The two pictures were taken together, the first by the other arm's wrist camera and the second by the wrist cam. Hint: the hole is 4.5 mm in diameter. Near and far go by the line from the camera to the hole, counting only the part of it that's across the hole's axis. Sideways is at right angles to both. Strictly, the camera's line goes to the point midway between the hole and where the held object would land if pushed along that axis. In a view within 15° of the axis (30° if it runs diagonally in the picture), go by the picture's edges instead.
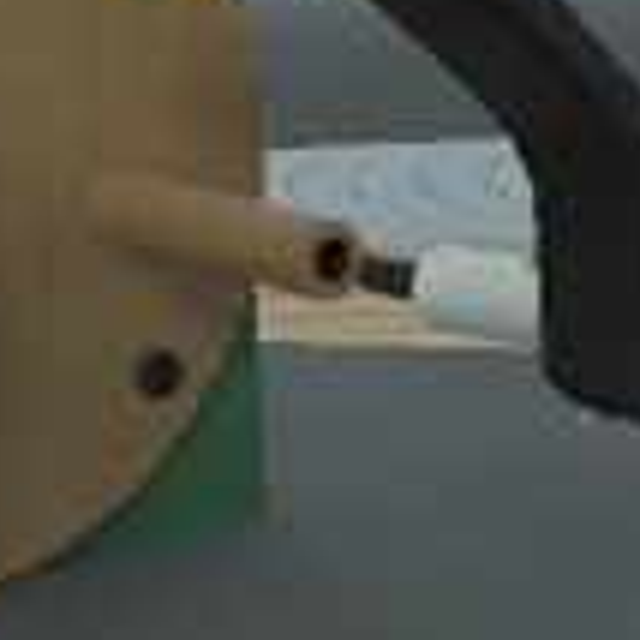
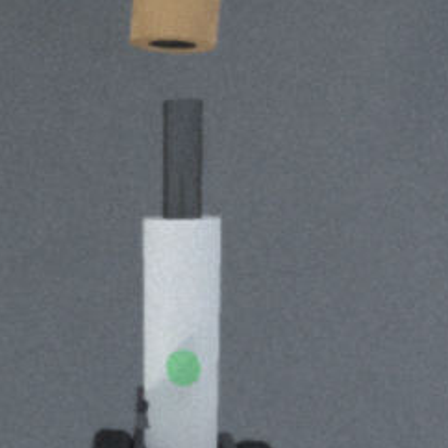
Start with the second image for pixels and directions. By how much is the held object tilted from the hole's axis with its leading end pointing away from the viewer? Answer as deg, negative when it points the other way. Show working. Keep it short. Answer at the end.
Leading end at (182, 101)
30 mm back along its center line: (180, 394)
If it were straight, that would be at (158, 393)
The difference has a component of 0.1 px away from the viewer
At about 3.02 px/mm, that's 0.1 / 3.02 = 0.0 mm
Its rear end leans asin(0.0 / 30) = 0° that way
So: 0
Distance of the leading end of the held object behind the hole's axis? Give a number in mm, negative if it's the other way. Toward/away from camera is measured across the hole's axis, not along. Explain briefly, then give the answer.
The second image: leading end at (182, 101), hole at (172, 44)
The first image: leading end at (371, 272), hole at (332, 260)
Let g be the gap along the axis, d the offset away from the second image's camera, and s the offset to the right in the second image
s ≈ 1.4 mm
In the second image it looks 5.0 mm out along the axis: 0.98 g + 0.18 d = 5.0
In the first image it looks 0.2 mm across the axis (down is positive): 0.93 d - 0.37 s = 0.2
Solving: g = 5.0 mm, d = 0.8 mm
So: 0.8
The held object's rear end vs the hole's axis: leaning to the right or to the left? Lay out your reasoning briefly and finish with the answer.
Leading end at (182, 101)
30 mm back along its center line: (180, 394)
If it were straight, that would be at (158, 393)
The difference has a component of 22.2 px to the right
At about 9.4 px/mm, that's 22.2 / 9.4 = 2.4 mm
Its rear end leans asin(2.4 / 30) = 5° that way, so its leading end points to the left
So: right
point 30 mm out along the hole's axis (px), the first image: (510, 304)
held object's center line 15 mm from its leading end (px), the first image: (469, 291)
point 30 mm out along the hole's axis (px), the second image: (148, 349)
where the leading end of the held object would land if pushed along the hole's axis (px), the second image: (187, 47)
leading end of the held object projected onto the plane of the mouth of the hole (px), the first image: (344, 266)
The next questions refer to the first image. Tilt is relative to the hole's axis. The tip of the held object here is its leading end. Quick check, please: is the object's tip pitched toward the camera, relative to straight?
Yes
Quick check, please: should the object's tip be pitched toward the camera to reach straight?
No
